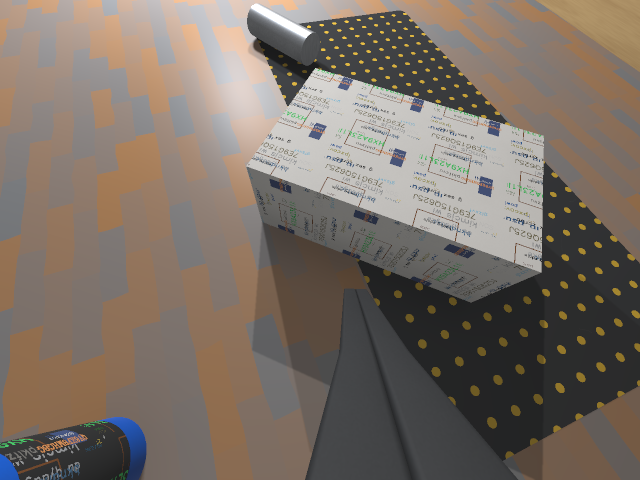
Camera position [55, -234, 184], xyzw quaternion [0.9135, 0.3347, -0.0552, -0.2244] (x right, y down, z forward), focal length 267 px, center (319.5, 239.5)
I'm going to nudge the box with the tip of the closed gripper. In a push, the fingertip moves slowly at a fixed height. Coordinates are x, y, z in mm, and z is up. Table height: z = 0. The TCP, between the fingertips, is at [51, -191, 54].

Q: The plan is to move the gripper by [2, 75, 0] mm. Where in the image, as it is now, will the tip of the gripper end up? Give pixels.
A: [430, 201]

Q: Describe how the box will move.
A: It slides, and turns counterclockwise by about 15° (seen from above).
